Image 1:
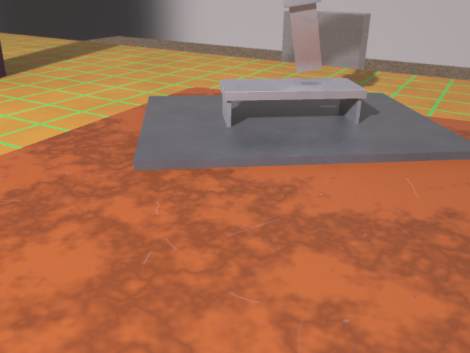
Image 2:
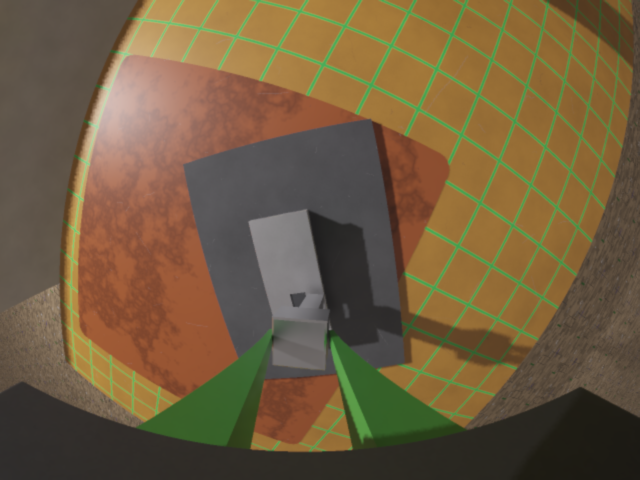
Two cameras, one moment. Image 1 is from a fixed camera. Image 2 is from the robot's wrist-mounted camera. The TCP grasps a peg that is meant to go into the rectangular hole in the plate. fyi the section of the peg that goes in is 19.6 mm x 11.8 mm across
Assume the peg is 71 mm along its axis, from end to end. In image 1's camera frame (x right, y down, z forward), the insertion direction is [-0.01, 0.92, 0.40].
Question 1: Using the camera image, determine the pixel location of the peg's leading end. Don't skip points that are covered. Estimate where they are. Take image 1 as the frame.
(308, 69)
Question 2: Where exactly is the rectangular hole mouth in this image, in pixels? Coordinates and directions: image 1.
(313, 83)
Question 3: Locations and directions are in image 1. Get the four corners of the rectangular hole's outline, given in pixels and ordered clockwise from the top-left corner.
(298, 81), (323, 81), (328, 84), (302, 85)
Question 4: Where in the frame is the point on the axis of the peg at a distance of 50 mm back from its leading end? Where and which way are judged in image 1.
(301, 1)
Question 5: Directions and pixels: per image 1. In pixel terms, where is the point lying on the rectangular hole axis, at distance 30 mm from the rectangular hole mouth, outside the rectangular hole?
(316, 42)
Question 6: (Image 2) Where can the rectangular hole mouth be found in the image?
(300, 304)
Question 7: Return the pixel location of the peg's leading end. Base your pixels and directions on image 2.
(315, 306)
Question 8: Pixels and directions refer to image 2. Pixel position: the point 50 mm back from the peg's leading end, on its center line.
(304, 330)
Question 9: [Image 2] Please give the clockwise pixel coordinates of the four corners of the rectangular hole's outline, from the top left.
(289, 294), (305, 292), (310, 315), (295, 316)
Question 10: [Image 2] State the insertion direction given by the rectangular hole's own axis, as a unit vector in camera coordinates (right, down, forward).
[0.07, -0.22, 0.97]
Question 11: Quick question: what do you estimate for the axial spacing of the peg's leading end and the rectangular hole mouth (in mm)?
8.5 mm
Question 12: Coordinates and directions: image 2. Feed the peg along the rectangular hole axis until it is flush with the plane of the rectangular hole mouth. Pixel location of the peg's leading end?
(316, 302)
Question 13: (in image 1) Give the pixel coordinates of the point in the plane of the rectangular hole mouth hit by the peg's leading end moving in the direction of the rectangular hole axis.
(308, 80)
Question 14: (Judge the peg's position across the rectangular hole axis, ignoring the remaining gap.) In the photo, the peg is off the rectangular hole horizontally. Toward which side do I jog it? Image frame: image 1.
The right side
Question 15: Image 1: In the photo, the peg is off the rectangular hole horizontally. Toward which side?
The left side
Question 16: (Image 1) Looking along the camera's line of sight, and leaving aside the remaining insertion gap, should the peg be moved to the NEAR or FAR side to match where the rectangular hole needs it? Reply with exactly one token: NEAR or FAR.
NEAR
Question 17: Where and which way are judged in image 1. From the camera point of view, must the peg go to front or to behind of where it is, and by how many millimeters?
To front, 12.1 mm
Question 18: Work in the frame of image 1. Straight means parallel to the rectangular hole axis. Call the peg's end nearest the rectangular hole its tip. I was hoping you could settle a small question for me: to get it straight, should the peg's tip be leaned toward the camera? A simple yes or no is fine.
Yes
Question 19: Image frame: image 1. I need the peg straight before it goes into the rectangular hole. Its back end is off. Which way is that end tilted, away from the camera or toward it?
Toward the camera.
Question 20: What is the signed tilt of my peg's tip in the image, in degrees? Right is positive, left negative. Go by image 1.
10.2°
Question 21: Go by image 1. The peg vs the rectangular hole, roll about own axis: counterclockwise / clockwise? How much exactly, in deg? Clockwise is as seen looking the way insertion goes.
clockwise, 12.3 deg
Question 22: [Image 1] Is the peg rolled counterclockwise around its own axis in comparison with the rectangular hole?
no
